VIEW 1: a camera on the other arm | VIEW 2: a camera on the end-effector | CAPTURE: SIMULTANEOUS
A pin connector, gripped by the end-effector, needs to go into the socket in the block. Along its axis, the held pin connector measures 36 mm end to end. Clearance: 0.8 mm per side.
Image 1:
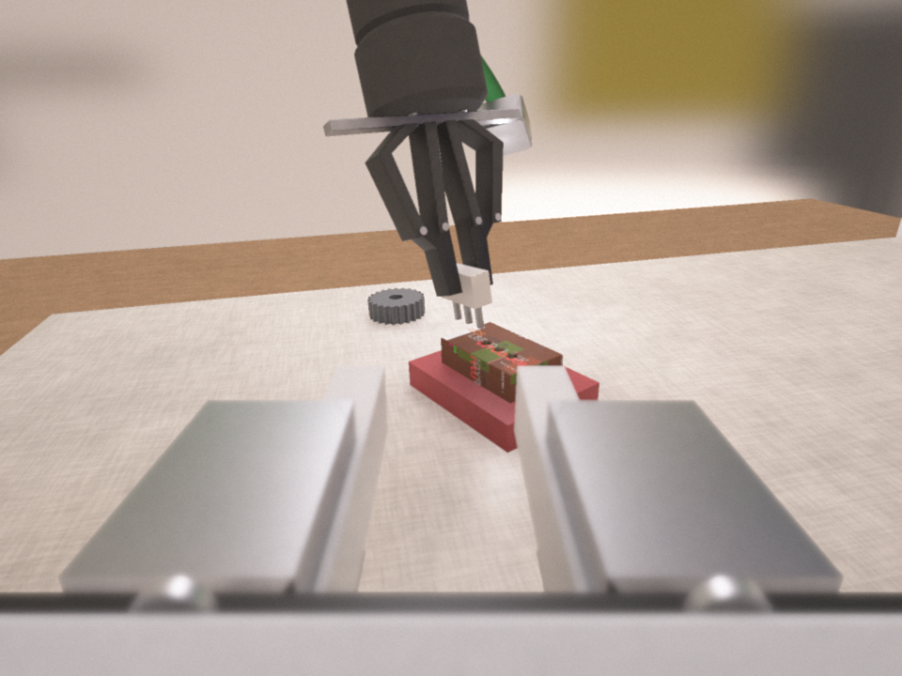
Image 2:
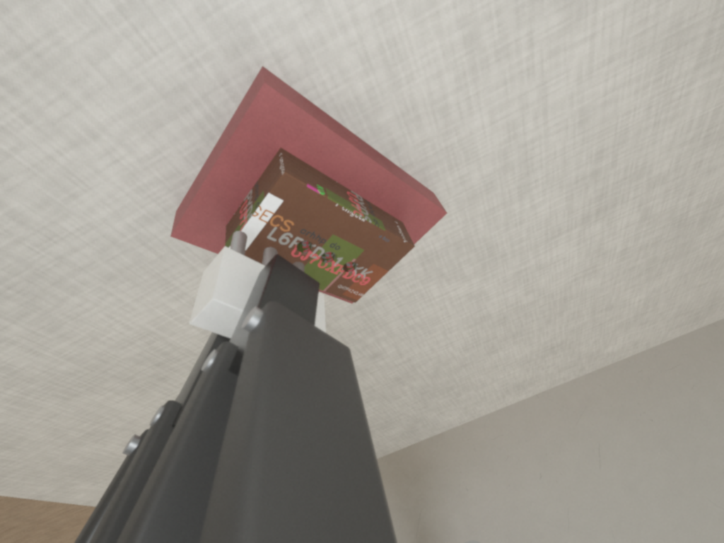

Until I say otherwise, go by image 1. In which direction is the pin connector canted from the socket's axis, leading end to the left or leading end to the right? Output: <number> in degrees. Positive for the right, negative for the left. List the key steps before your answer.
Leading end at (469, 322)
30 mm back along its center line: (462, 277)
If it were straight, that would be at (468, 277)
The difference has a component of 5.6 px to the left
At about 1.63 px/mm, that's 5.6 / 1.63 = 3.4 mm
Its tail end leans asin(3.4 / 30) = 7° that way, so its leading end points to the right
So: 7

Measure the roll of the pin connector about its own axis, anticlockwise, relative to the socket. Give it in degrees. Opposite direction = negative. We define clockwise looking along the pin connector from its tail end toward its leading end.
-2

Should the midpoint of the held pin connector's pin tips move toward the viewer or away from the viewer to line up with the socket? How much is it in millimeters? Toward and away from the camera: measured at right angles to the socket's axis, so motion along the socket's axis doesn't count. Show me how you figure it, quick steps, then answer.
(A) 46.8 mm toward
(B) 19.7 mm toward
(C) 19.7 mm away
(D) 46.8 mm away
Image 1: leading end at (469, 322), socket at (498, 348)
Image 2: leading end at (270, 252), socket at (328, 258)
Let g be the gap along the axis, d the offset away from image 1's camera, and s the offset to the right in image 1
s ≈ -18.3 mm
In image 1 it looks 16.4 mm out along the axis: 0.9 g + 0.43 d + 0.01 s = 16.4
In image 2 it looks -7.1 mm out along the axis: 0.69 g - 0.72 d - 0.05 s = -7.1
Solving: g = 9.0 mm, d = 19.7 mm
So: B

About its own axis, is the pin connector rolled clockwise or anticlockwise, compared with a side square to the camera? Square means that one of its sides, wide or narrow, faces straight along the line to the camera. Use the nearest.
Anticlockwise

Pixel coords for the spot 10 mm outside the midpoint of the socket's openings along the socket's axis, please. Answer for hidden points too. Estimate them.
(499, 333)

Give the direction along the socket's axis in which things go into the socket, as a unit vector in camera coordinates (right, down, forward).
[0.03, 0.91, 0.41]

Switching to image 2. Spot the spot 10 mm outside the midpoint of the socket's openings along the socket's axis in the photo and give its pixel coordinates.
(332, 275)

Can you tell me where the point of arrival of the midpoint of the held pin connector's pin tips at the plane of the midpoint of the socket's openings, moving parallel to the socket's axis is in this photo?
(269, 236)

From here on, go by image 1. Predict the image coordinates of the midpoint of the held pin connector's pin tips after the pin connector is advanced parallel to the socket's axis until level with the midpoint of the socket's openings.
(469, 335)
